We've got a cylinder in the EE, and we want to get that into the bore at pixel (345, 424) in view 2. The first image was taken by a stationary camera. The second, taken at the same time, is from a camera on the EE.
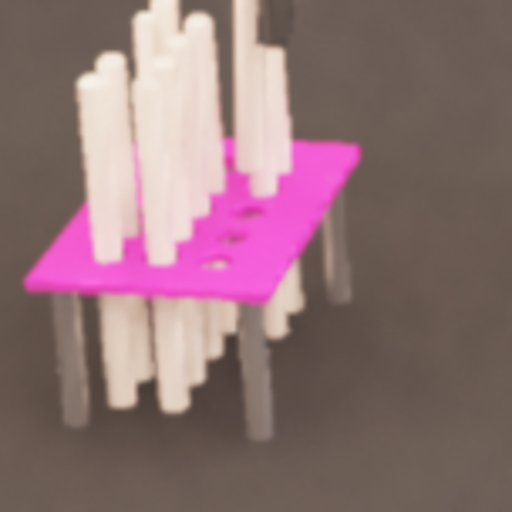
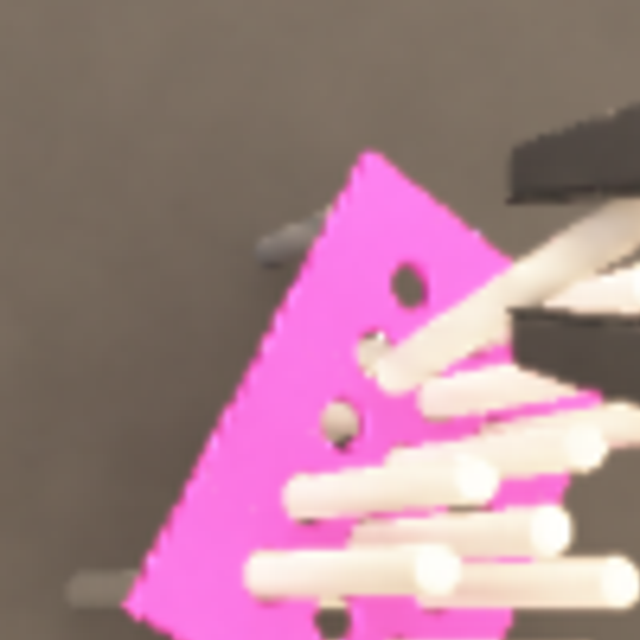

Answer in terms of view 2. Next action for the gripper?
Swing the cylinder's rear end 12 degrees toward the bottom of the picture, pivoting on its tip. Shift the cylinder 4.6 mm toward the bottom of the picture and 1.0 mm to the near side. Then push it straight in.
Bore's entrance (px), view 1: (247, 211)
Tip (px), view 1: (249, 169)
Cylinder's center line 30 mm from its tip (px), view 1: (250, 40)
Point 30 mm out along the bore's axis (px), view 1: (236, 71)
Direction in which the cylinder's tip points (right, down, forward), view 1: [-0.02, 0.89, 0.46]
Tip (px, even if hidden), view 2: (390, 376)
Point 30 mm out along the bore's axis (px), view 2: (484, 397)
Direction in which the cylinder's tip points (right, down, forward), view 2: [-0.47, 0.39, 0.79]
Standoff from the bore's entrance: 11.0 mm
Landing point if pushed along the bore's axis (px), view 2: (344, 387)
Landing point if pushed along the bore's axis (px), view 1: (253, 220)
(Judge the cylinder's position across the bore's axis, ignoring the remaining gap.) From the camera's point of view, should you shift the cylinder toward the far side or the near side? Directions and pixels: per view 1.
The far side
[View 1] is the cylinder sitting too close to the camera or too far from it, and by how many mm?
too close to the camera, 4.6 mm
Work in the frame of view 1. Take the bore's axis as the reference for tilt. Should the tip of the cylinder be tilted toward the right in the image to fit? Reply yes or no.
yes
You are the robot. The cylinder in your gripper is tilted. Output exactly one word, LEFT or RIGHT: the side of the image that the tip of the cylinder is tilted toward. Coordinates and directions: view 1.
LEFT
